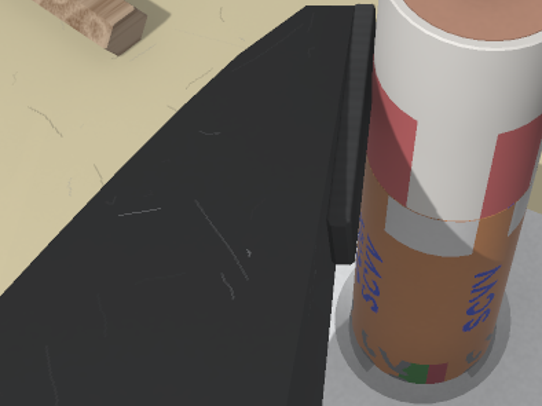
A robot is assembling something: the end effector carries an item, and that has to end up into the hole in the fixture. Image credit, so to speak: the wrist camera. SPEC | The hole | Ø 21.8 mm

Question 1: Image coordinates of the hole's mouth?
(423, 315)

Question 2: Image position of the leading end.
(423, 314)

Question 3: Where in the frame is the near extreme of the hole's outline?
(418, 389)

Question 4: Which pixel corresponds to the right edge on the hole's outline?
(497, 319)

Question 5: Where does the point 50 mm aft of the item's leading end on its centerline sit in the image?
(461, 95)

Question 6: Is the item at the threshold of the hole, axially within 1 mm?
Yes

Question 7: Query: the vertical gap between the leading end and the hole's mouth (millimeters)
0.7 mm

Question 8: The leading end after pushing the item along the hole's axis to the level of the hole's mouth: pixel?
(423, 316)

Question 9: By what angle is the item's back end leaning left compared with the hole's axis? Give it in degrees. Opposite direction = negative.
-3

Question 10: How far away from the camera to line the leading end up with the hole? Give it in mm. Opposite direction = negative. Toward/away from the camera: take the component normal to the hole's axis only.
0.1
